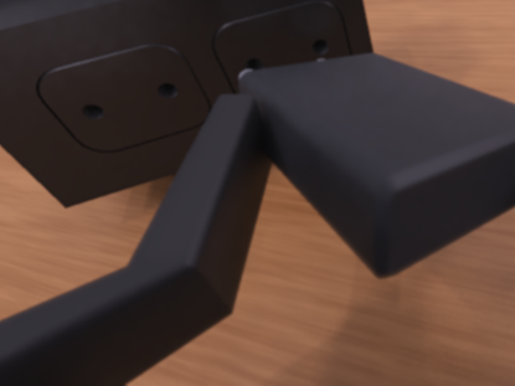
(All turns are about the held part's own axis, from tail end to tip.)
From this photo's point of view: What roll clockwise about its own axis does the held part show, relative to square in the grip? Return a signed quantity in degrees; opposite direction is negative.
2.1

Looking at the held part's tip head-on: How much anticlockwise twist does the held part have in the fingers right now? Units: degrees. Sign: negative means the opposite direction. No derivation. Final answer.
2.1

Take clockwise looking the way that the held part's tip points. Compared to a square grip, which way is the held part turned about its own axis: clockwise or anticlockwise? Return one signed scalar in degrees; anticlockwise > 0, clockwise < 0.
-2.1
